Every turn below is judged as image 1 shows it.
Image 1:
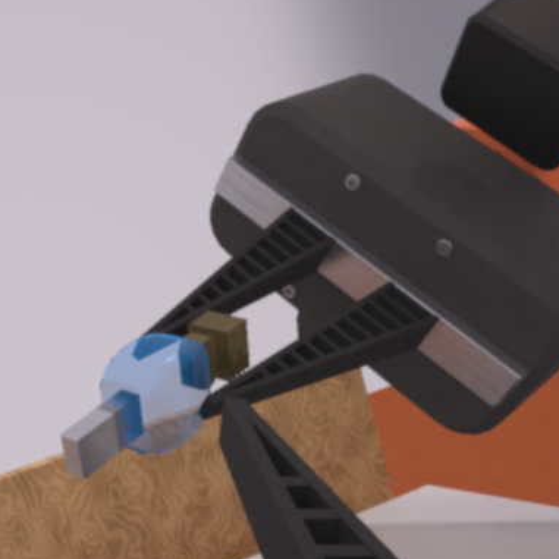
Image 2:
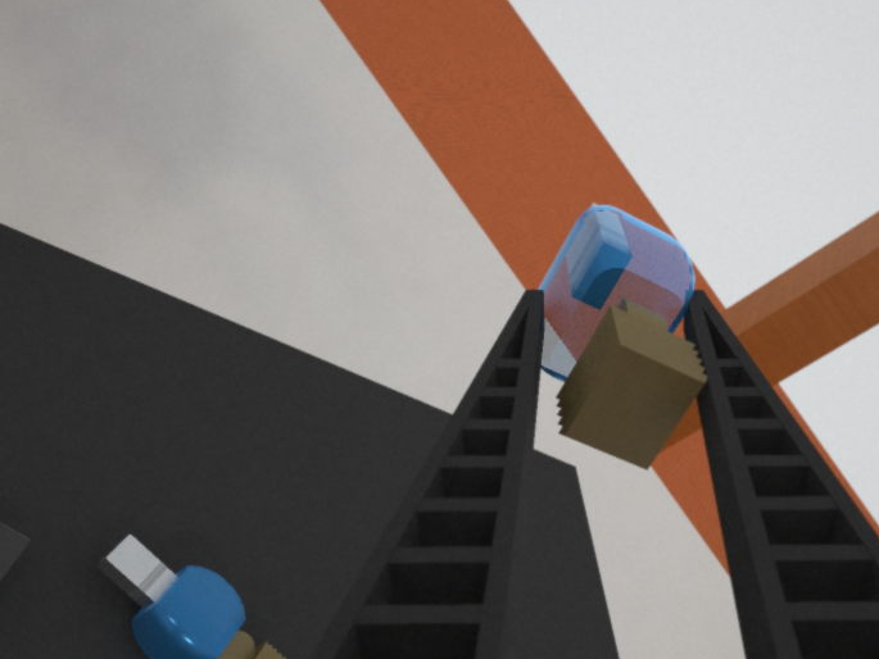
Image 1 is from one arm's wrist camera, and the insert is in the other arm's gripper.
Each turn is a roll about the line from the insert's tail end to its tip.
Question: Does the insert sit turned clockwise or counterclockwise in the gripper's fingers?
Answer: counterclockwise
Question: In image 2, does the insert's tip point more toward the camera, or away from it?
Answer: away
